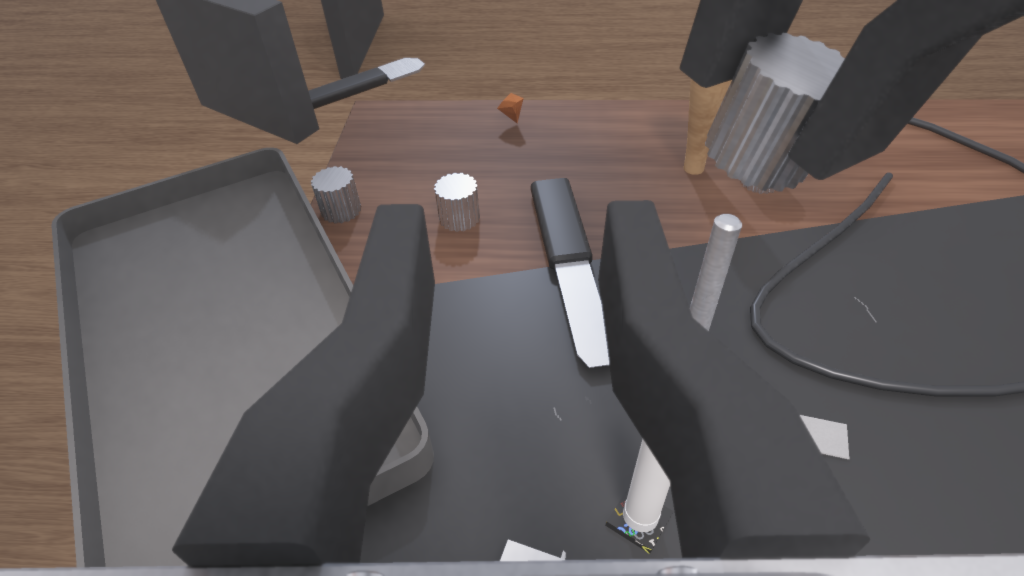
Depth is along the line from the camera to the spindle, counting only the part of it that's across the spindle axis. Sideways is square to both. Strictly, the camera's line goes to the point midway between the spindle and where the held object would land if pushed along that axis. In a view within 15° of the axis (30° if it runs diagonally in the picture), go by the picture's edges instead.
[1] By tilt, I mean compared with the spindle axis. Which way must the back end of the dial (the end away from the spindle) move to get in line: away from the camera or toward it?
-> Away from the camera
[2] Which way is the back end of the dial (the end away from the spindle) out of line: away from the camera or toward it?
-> Toward it
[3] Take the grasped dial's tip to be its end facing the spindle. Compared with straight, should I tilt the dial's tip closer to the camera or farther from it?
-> Closer to the camera.
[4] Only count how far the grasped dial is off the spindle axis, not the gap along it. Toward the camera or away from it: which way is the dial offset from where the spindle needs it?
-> Away
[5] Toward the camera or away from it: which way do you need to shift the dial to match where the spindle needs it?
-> Toward
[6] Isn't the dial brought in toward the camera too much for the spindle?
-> No
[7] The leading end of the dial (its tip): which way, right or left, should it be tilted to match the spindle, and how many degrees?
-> Right, 10°
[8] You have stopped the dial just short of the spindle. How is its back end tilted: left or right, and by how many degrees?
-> Right, 10°
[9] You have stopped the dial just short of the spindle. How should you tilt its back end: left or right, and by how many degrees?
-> Left, 10°
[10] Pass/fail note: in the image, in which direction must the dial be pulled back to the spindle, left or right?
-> Left
